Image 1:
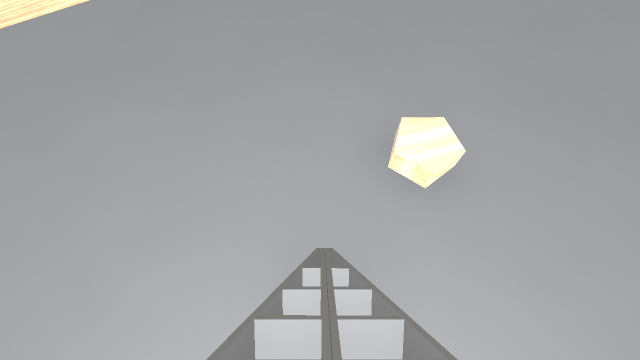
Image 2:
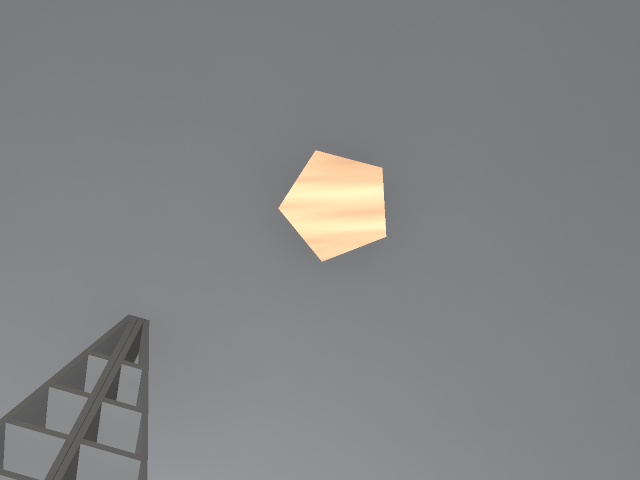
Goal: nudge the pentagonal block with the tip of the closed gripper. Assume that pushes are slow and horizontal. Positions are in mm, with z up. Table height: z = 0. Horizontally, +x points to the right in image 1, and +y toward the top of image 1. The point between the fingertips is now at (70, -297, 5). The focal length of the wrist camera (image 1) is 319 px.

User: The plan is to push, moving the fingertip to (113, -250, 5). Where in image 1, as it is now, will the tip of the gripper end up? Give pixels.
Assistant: (410, 166)

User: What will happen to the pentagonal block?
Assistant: It slides along with almost no turn.

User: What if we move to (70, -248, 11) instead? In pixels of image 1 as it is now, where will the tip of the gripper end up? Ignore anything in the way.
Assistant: (324, 157)

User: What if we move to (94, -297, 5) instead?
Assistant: (381, 263)

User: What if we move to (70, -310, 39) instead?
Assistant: (326, 280)

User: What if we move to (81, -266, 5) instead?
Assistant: (347, 196)

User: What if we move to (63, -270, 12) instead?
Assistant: (307, 197)
